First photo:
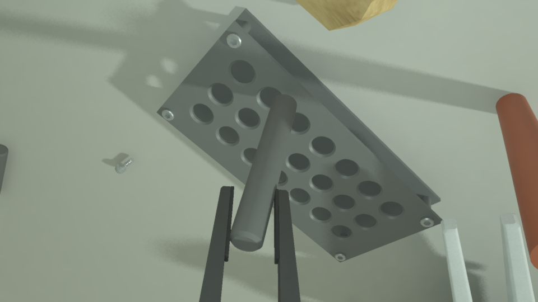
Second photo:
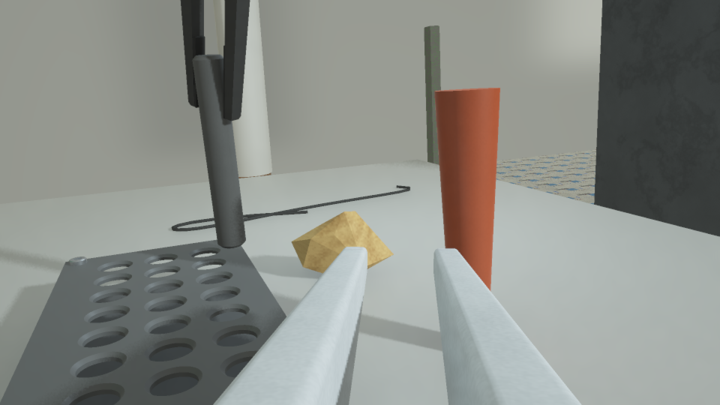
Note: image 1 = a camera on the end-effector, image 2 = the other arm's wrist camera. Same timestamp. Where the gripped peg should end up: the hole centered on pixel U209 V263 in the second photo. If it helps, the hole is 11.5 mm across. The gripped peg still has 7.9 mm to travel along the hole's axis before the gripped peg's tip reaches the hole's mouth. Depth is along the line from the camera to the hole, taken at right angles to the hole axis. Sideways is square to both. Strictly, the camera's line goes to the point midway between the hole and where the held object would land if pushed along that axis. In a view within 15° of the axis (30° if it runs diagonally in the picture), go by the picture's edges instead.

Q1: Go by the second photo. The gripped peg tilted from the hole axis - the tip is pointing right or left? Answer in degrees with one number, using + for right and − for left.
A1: 1
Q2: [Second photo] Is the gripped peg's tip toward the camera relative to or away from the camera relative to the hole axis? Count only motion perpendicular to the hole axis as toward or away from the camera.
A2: toward
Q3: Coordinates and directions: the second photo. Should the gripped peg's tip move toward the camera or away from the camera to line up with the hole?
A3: away
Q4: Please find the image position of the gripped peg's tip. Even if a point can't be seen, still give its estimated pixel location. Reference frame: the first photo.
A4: [285, 102]
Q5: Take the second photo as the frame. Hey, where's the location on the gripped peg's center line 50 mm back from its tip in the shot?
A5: [216, 120]
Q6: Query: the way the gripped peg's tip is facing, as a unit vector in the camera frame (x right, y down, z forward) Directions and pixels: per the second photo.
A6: [0.04, 0.94, 0.33]
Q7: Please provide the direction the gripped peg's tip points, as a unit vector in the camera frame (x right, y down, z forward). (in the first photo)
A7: [0.20, -0.69, 0.69]
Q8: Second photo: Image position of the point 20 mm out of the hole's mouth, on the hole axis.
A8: [203, 216]
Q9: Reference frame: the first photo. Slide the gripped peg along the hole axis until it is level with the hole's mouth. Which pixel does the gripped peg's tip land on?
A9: [289, 93]
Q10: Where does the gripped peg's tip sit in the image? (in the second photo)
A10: [232, 244]
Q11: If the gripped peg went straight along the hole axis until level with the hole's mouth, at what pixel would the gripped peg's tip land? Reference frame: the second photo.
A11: [234, 262]
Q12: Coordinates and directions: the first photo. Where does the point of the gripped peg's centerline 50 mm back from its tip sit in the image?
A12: [260, 187]
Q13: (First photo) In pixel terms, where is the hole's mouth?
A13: [269, 99]
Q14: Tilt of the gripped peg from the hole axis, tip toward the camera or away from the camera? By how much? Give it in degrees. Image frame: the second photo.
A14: away, 7°
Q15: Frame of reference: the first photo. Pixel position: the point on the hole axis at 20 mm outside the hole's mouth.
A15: [257, 122]
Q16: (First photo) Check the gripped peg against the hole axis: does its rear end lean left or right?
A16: right
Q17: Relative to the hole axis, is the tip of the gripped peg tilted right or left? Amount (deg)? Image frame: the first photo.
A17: left, 6°
